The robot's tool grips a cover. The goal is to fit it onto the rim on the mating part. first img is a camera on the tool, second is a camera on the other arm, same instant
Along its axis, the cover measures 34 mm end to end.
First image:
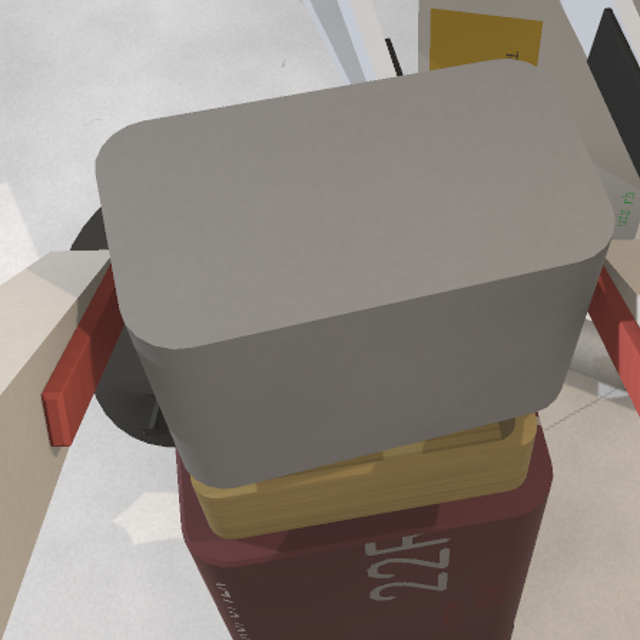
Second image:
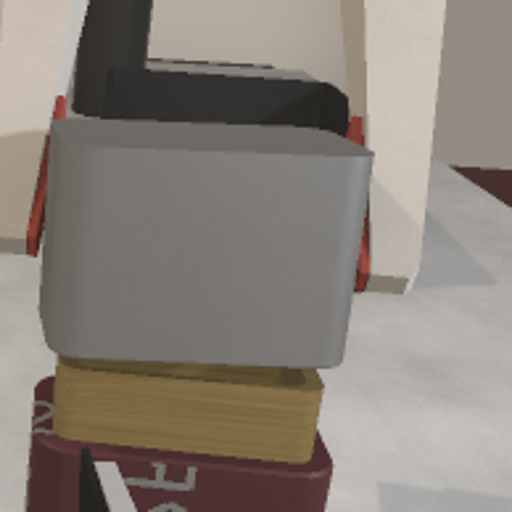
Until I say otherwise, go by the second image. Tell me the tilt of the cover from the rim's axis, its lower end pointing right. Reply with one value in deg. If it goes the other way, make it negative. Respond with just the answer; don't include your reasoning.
1
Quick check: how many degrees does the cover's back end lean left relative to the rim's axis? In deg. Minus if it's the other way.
1
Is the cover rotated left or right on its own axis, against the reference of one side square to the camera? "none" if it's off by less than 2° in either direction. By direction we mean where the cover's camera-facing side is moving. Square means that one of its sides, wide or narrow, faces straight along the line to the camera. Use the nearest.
right
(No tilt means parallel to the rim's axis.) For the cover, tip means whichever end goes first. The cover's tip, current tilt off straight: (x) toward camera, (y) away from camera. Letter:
x
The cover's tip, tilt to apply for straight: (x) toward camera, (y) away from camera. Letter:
y
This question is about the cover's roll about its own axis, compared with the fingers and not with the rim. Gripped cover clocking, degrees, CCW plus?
+13°
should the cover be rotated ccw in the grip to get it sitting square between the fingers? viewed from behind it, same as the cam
no
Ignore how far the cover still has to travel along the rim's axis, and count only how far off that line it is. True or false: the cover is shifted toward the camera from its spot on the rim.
True
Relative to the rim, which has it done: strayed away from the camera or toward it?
toward
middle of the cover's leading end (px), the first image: [362, 355]
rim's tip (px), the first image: [358, 394]
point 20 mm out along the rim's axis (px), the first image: [350, 307]
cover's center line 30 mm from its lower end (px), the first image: [358, 213]
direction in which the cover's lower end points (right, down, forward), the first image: [-0.08, 0.48, 0.87]
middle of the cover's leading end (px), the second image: [182, 333]
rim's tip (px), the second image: [184, 351]
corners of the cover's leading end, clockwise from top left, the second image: [36, 301], [298, 312], [353, 371], [48, 358]
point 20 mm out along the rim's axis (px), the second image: [199, 242]
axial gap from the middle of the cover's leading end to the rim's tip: 4.5 mm
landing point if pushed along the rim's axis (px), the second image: [179, 358]
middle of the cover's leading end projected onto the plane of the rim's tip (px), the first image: [364, 373]
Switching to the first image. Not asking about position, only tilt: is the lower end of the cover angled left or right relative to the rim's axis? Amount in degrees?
left, 1°
